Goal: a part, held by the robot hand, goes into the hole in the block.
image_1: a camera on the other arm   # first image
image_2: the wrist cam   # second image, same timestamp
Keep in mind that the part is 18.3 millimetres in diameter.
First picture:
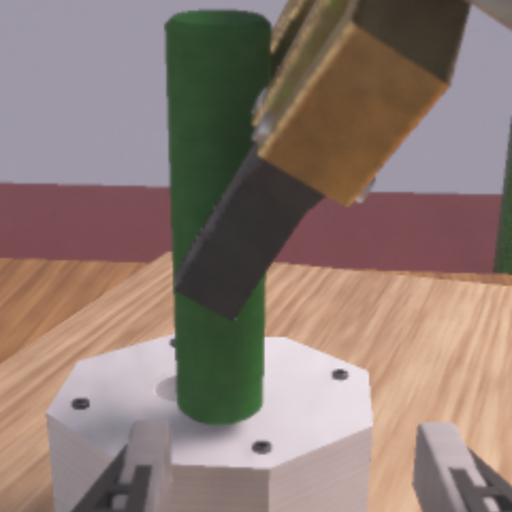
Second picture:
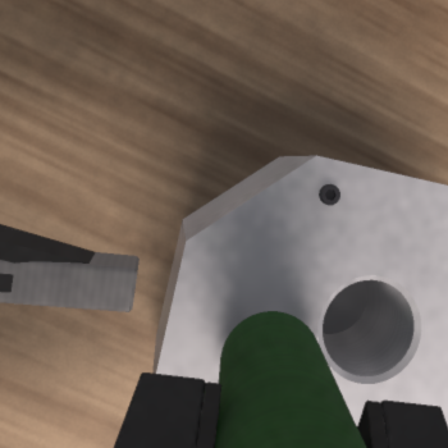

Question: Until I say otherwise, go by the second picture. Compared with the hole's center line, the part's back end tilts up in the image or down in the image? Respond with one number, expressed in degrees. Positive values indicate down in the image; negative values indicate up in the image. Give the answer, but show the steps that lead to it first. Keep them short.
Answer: Tip at [270, 360]
30 mm back along its center line: [283, 431]
If it were straight, that would be at [305, 432]
The difference has a component of 1.9 px up in the image
At about 7.62 px/mm, that's 1.9 / 7.62 = 0.2 mm
Its back end leans asin(0.2 / 30) = 0° that way
So: 0

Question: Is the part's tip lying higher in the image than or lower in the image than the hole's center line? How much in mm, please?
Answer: lower, 3.5 mm

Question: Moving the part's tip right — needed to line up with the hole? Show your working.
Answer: Tip at [270, 360], hole at [370, 329]
Gap along the axis ≈ 3.9 mm
Pushed straight in, it lands at [267, 353]
Its miss has a component of 103.3 px left
Scale that way ≈ 5.12 px/mm
Offset = 103.3 / 5.12 = 20.2 mm
So: yes

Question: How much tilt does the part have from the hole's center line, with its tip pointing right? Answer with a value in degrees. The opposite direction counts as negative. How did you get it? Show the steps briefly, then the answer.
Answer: Tip at [270, 360]
30 mm back along its center line: [283, 431]
If it were straight, that would be at [305, 432]
The difference has a component of 22.5 px left
At about 7.39 px/mm, that's 22.5 / 7.39 = 3.0 mm
Its back end leans asin(3.0 / 30) = 6° that way, so its tip points right
So: 6
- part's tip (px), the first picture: [220, 405]
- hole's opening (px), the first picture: [195, 384]
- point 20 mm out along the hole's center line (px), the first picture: [194, 302]
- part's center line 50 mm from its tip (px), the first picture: [218, 173]
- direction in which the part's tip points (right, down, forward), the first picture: [0.00, 0.86, 0.52]
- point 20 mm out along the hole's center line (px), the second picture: [409, 363]
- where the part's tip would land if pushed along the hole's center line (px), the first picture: [220, 421]

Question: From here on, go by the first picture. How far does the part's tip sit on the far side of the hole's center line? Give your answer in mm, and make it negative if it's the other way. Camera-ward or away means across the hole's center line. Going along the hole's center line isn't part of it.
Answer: -19.8

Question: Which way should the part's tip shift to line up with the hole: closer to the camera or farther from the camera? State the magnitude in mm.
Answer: farther, 19.8 mm

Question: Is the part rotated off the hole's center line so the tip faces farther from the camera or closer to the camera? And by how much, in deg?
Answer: farther, 6°

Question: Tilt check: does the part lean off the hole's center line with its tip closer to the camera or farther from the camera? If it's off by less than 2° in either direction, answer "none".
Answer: farther
